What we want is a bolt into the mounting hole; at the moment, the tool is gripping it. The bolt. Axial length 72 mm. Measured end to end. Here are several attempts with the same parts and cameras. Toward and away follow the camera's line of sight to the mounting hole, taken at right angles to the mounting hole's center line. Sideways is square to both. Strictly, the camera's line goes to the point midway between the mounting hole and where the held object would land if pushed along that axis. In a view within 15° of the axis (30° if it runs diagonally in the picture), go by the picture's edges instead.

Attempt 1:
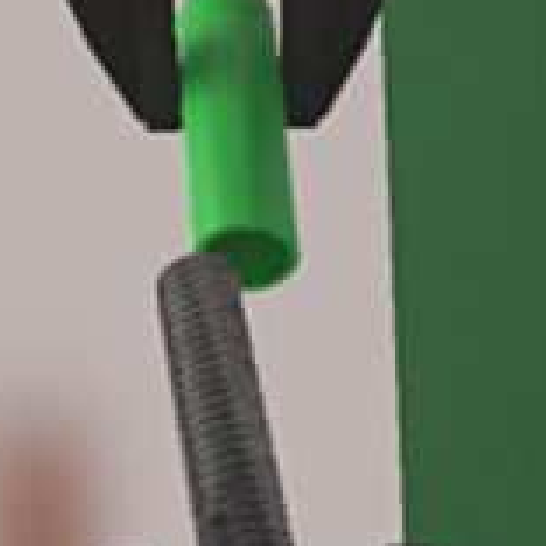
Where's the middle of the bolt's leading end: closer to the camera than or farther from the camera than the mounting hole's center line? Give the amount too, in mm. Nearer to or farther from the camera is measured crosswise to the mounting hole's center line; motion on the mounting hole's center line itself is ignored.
6.3 mm closer
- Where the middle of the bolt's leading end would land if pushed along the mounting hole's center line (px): (193, 234)
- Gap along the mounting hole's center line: 8.5 mm

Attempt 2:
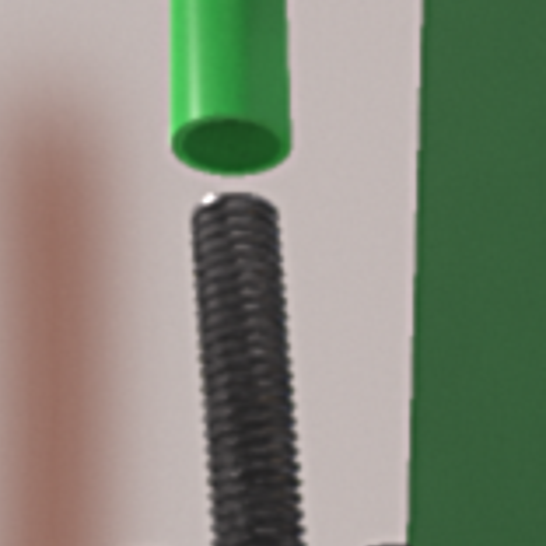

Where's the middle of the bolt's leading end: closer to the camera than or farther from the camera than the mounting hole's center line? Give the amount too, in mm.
2.0 mm closer
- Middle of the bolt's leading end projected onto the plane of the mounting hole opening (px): (232, 138)
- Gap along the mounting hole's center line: 10.8 mm

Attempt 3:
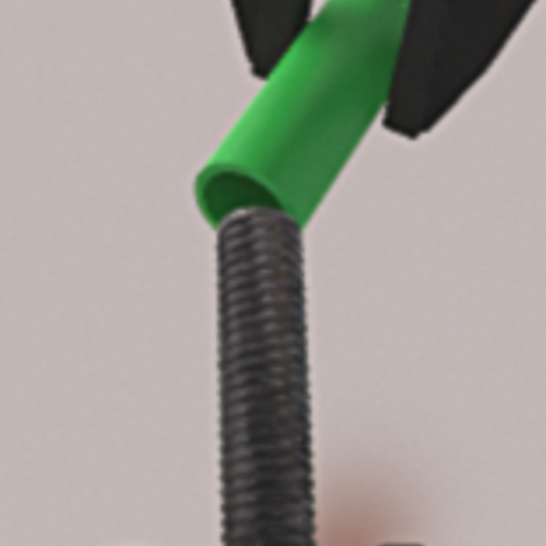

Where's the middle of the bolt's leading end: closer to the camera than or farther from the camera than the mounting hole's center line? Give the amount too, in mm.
4.4 mm closer
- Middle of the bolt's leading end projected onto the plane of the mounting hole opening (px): (275, 207)
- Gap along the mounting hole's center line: 5.2 mm

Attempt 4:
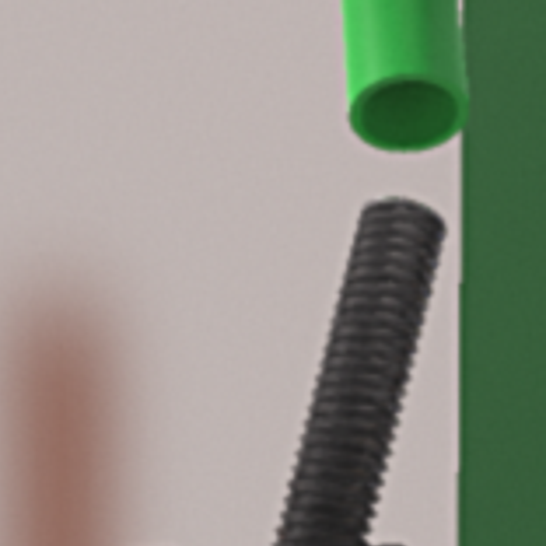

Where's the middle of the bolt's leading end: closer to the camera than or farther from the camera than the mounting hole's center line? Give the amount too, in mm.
1.3 mm farther
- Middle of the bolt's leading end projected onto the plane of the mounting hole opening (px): (397, 121)
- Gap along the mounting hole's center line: 15.4 mm

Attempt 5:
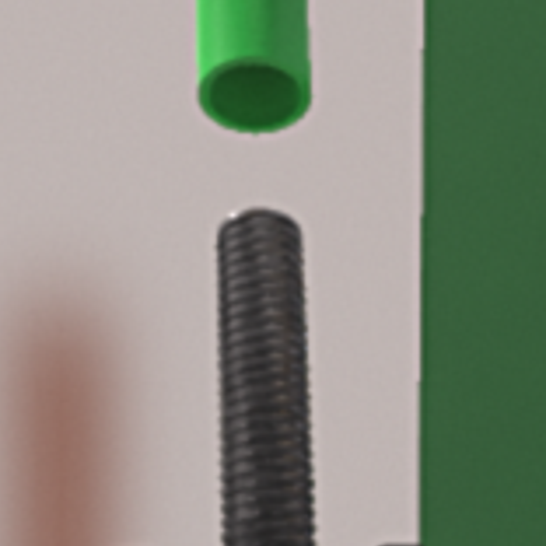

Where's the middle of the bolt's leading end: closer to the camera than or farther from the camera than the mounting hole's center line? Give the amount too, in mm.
0.0 mm
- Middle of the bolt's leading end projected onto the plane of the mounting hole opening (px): (255, 96)
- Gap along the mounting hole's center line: 22.8 mm

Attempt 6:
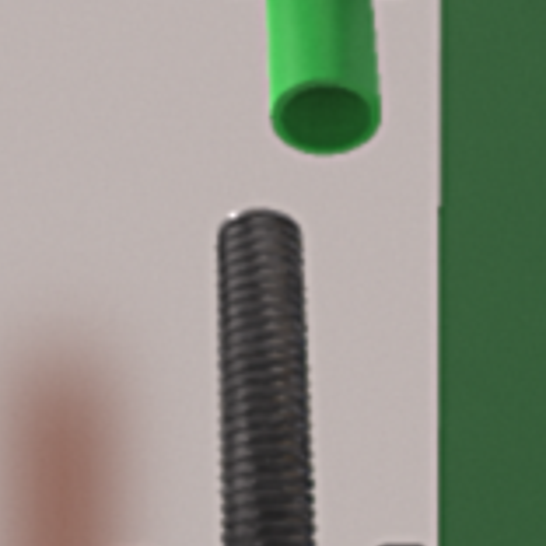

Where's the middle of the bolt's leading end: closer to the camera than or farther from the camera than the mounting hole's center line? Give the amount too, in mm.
3.6 mm closer
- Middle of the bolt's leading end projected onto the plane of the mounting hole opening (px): (255, 102)
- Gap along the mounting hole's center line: 22.5 mm
